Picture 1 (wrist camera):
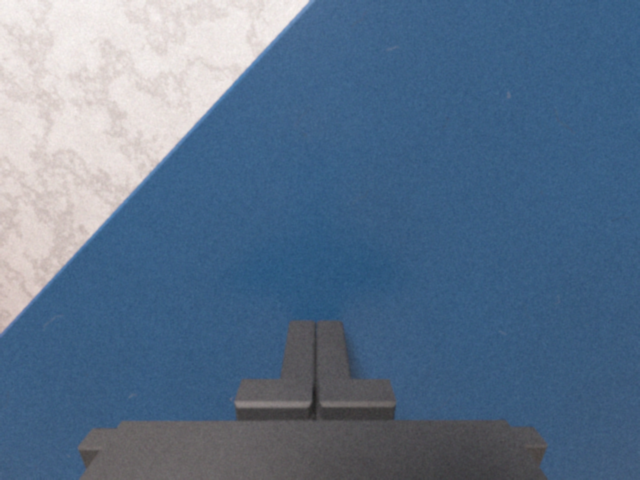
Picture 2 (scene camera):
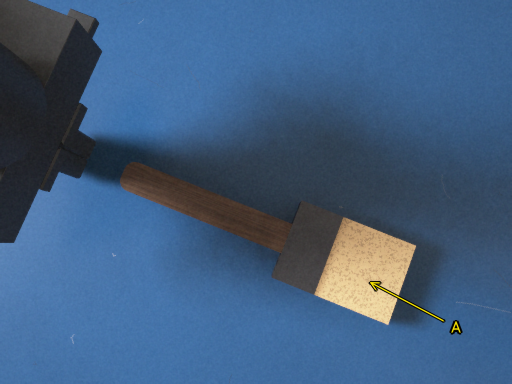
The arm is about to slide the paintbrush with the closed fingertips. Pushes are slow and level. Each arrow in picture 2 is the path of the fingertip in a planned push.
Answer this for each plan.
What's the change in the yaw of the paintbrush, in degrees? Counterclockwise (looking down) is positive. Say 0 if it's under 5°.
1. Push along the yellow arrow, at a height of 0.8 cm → 0
